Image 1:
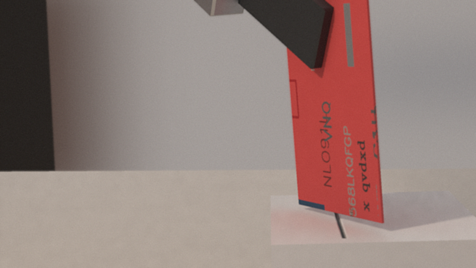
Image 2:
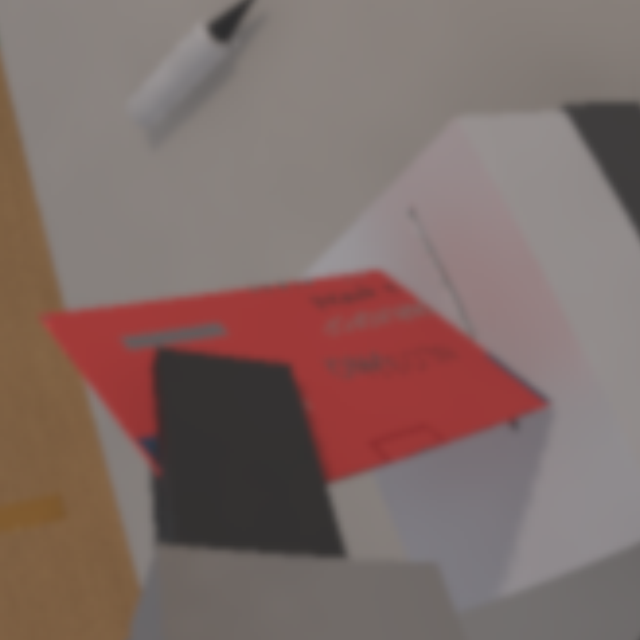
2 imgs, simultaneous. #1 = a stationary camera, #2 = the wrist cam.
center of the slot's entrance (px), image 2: (462, 315)
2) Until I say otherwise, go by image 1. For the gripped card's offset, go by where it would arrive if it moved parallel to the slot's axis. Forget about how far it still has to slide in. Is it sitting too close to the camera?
No
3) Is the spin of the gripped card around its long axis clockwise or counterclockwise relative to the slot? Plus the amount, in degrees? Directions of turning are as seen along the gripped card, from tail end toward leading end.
counterclockwise, 30.0°
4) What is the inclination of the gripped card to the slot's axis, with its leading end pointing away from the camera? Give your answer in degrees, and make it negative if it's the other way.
0.4
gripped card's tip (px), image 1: (338, 213)
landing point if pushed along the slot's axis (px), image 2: (468, 329)
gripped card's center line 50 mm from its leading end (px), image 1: (328, 75)
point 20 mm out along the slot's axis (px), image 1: (338, 166)
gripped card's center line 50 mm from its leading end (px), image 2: (283, 373)
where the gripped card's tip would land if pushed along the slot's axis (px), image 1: (339, 220)
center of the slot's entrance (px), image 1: (339, 222)
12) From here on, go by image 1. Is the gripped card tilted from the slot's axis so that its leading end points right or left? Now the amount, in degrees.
right, 2.9°
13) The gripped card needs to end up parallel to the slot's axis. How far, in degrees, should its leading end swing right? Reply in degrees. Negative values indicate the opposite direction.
-2.9
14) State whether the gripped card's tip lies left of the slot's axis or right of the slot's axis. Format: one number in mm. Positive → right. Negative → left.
0
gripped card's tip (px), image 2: (461, 332)
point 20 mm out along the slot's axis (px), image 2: (397, 332)
